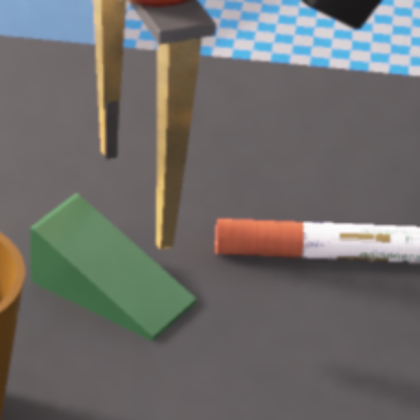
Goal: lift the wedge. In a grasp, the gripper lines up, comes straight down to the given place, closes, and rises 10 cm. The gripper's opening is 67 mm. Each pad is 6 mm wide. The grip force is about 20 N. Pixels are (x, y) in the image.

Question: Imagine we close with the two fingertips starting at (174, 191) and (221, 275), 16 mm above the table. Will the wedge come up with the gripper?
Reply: No
